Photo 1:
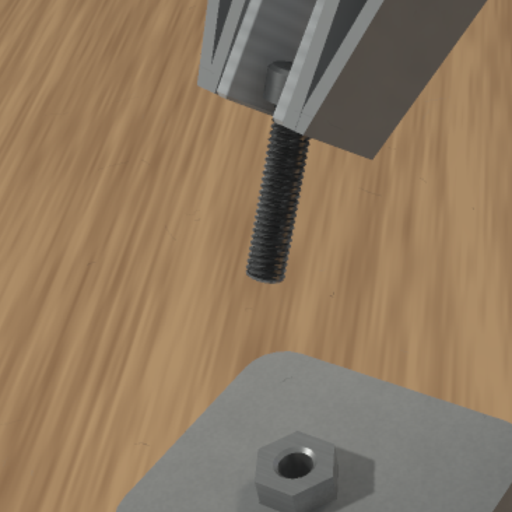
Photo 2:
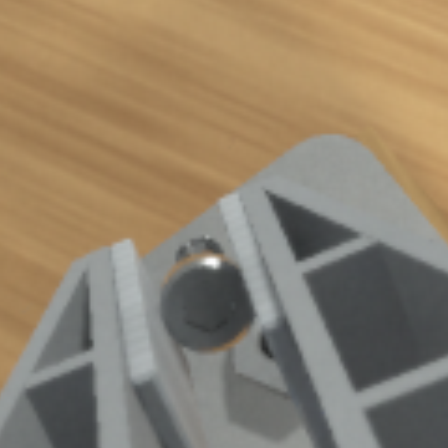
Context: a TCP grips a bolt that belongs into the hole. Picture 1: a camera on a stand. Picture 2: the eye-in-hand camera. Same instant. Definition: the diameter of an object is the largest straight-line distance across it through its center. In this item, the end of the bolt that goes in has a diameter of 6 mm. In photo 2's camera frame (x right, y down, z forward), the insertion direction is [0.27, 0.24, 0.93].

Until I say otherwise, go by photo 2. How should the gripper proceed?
Tilt the bolt's back end 9° to the left and 24° toward the top of the picture, pivoting on its tip. Move the bolt 4.0 mm to the right. Then push it straight in.
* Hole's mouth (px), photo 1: (294,462)
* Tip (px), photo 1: (264,276)
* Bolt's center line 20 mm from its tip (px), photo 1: (288,144)
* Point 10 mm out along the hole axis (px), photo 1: (286,422)
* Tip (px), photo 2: (201,261)
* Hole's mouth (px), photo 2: (280,338)
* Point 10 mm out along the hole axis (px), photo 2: (271,321)
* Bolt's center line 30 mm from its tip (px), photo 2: (207,305)
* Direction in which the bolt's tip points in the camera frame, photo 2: [0.10, -0.16, 0.98]
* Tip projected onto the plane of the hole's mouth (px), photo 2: (251,343)
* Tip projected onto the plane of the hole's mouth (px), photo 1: (306,476)
